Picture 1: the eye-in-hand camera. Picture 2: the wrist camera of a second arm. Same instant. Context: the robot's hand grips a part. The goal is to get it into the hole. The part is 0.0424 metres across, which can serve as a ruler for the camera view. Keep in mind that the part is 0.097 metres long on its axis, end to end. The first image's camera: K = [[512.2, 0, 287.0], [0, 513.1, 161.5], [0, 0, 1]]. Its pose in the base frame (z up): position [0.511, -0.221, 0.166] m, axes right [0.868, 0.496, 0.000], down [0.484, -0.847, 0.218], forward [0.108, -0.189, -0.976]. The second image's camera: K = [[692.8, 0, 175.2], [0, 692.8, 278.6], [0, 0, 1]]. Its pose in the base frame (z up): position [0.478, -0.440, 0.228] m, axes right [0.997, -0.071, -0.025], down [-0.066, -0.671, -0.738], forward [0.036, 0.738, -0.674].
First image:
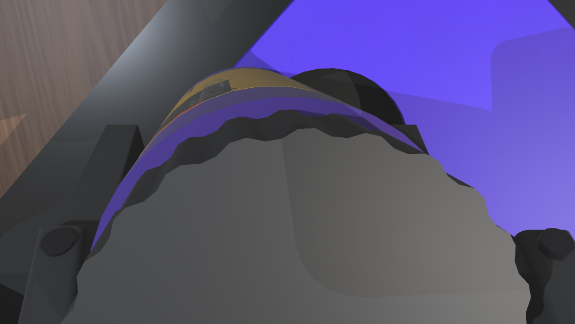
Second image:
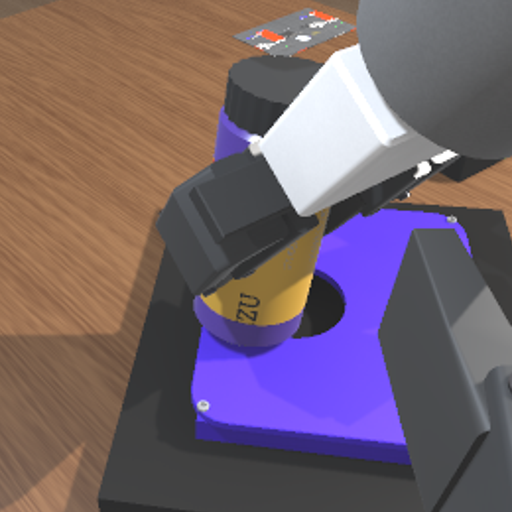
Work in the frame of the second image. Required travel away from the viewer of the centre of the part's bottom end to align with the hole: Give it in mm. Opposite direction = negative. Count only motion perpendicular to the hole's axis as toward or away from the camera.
13.7
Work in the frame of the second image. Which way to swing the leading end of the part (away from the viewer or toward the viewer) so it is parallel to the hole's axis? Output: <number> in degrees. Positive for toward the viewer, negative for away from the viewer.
-5
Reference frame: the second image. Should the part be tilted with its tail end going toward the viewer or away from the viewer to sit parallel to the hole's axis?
toward
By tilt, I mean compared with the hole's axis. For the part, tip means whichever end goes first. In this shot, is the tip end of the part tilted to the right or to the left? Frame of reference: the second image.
It's tilted to the left.
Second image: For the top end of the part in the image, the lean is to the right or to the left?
right
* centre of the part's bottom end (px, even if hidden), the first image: [246, 147]
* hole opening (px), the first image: [327, 151]
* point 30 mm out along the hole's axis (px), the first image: [337, 179]
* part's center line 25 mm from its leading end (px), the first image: [252, 169]
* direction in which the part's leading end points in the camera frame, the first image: [-0.13, -0.22, 0.97]
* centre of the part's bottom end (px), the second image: [246, 313]
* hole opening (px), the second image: [290, 298]
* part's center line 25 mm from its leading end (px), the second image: [256, 262]
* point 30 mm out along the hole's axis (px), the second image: [297, 241]
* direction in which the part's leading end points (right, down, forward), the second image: [-0.09, 0.78, 0.62]
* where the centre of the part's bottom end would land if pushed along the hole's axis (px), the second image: [246, 317]
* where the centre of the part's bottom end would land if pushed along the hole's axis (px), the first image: [247, 145]
